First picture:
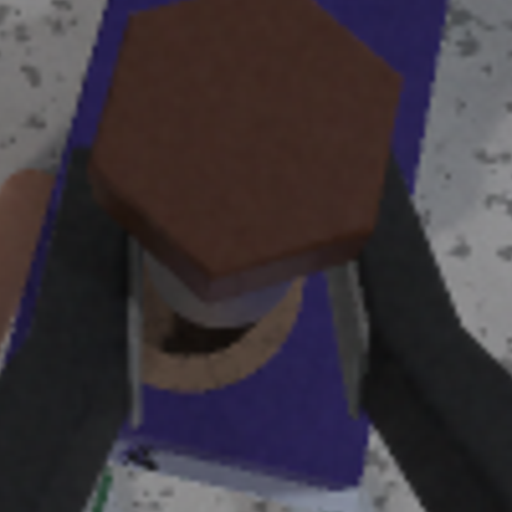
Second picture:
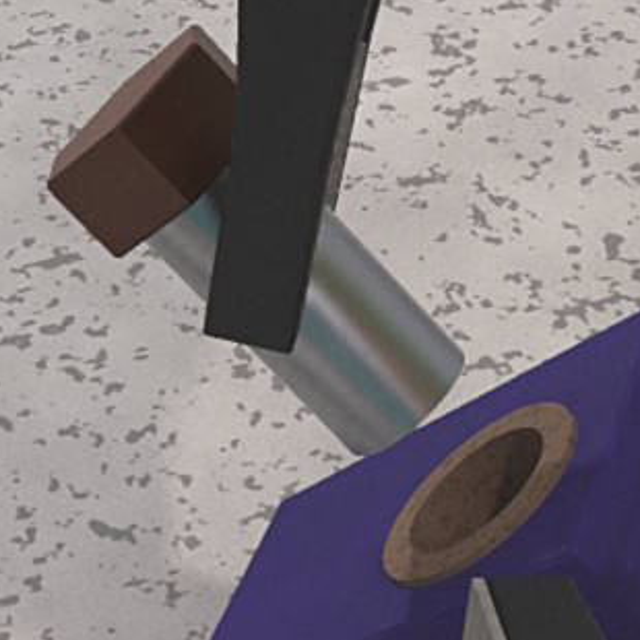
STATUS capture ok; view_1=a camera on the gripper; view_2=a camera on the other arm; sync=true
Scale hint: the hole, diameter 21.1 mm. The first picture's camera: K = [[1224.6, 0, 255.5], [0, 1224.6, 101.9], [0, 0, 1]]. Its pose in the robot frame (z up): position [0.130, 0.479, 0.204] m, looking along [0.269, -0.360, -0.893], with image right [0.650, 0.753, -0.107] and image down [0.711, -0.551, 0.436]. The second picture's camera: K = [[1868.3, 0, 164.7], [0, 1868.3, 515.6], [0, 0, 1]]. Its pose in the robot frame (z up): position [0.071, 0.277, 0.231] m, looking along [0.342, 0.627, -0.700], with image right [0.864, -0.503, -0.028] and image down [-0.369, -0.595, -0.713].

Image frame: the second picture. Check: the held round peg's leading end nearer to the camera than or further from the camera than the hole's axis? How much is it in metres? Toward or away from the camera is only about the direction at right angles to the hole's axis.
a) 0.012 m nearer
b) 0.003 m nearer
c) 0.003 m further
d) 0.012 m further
c
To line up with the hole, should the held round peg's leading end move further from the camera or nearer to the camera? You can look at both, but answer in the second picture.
nearer
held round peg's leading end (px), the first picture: (222, 251)
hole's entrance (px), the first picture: (190, 275)
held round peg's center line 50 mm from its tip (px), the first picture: (248, 119)
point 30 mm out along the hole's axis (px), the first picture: (195, 219)
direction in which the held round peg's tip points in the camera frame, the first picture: [-0.07, 0.33, 0.94]
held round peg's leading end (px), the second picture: (406, 401)
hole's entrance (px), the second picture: (475, 490)
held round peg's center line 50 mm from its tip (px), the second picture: (121, 103)
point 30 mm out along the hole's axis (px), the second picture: (311, 319)
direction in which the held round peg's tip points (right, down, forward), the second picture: [0.69, 0.67, 0.28]
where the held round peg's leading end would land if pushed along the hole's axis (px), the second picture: (476, 474)
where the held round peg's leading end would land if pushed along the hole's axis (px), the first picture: (218, 273)
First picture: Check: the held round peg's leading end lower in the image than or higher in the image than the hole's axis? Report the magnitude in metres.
0.000 m
